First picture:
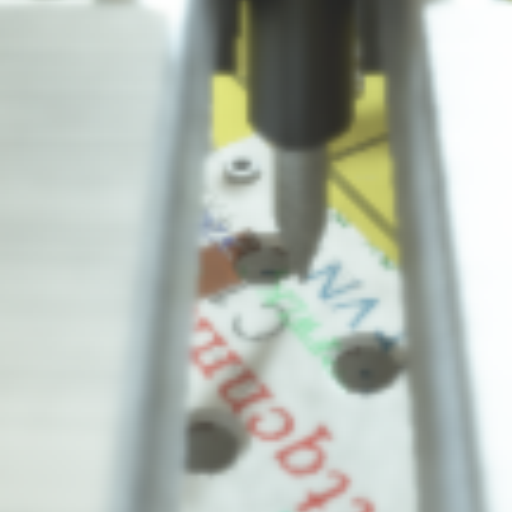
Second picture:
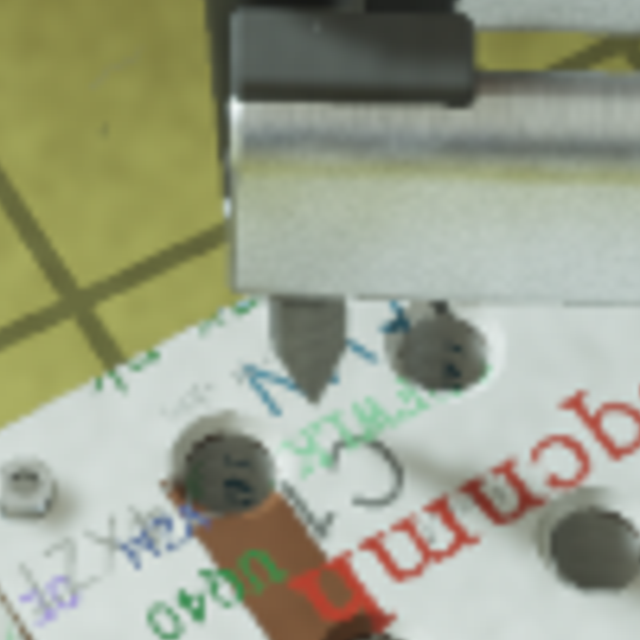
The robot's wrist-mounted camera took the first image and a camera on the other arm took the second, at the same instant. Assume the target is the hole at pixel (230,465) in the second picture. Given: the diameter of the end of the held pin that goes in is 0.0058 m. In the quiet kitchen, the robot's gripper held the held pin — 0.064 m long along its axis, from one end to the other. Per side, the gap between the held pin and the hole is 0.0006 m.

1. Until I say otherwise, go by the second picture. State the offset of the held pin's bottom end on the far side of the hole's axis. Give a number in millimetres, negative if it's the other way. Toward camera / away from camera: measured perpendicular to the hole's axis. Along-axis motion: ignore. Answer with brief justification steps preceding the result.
The second picture: tip at (314,402), hole at (230,465)
The first picture: tip at (302,282), hole at (264,258)
Let g be the gap along the axis, d the offset away from the second picture's camera, and s the offset to the right in the second picture
s ≈ 6.1 mm
In the second picture it looks 4.8 mm out along the axis: 0.51 g + 0.86 d - 0.02 s = 4.8
In the first picture it looks -2.7 mm out along the axis: 0.73 g - 0.04 d - 0.68 s = -2.7
Solving: g = 2.2 mm, d = 4.4 mm
Final answer: 4.4
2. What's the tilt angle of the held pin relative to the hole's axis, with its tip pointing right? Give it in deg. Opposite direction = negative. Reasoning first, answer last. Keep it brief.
Tip at (314,402)
10 mm back along its center line: (308,329)
If it were straight, that would be at (318,328)
The difference has a component of 9.1 px left
At about 13.74 px/mm, that's 9.1 / 13.74 = 0.7 mm
Its tail end leans asin(0.7 / 10) = 4° that way, so its tip points right
Final answer: 4
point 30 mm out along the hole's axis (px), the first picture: (259,38)
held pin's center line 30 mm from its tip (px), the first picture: (299,44)
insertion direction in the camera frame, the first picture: [0.00, 0.88, 0.47]
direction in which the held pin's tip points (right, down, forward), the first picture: [0.01, 0.91, 0.41]
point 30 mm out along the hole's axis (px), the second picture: (236,236)
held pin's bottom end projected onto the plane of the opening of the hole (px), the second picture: (313,417)
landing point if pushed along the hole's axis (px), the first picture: (302,296)
